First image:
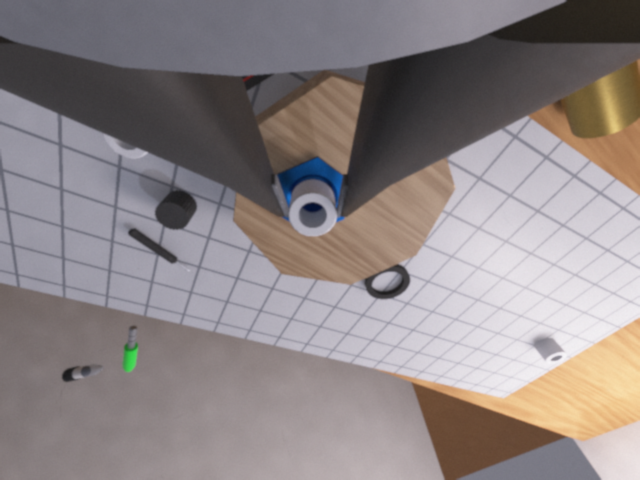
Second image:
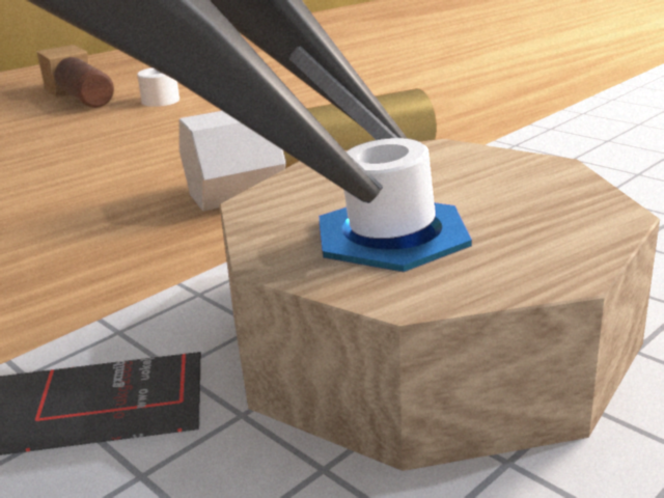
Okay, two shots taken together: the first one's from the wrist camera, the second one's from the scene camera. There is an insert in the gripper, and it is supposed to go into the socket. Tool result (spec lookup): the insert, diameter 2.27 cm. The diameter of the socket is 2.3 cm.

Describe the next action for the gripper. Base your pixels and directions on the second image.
Swing the insert's rear end 6° right, pivoting on its leading end. Then guide it straight in.
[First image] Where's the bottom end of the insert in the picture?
(312, 200)
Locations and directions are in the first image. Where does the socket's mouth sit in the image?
(312, 198)
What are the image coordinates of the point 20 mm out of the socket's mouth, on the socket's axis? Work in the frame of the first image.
(314, 217)
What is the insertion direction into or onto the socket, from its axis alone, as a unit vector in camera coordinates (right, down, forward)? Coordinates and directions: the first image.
[-0.06, -0.57, 0.82]
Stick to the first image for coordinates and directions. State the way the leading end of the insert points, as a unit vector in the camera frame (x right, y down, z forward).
[-0.02, -0.50, 0.87]
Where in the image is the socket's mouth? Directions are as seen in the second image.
(391, 227)
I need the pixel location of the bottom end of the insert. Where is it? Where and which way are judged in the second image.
(391, 217)
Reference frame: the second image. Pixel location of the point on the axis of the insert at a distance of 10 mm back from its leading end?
(387, 183)
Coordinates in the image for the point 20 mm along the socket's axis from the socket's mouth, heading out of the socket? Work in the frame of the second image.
(390, 155)
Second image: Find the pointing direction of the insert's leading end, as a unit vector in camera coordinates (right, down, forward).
[0.15, 0.88, 0.45]
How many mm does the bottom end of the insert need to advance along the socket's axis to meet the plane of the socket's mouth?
3 mm
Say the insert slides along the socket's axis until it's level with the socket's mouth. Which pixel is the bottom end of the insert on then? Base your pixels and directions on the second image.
(391, 227)
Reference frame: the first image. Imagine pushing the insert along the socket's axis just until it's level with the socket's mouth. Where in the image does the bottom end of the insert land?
(312, 198)
